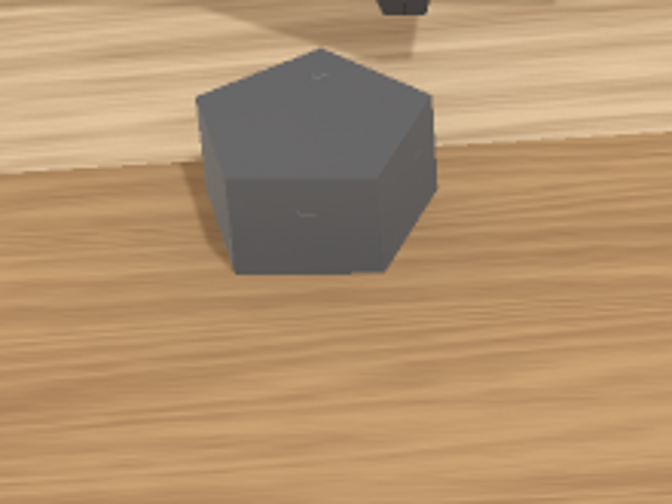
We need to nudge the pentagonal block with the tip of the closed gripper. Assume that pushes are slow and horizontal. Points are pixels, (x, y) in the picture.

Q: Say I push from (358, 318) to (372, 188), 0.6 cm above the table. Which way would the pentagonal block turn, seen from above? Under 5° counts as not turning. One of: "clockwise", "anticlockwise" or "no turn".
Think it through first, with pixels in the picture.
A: In the picture, it goes mostly up.
The center of mass is at (314, 165). Projected to the push's height, it's at (315, 182).
The push's line passes right of the center of mass.
Pushing up, right of the center of mass, turns it counterclockwise.
Answer: anticlockwise
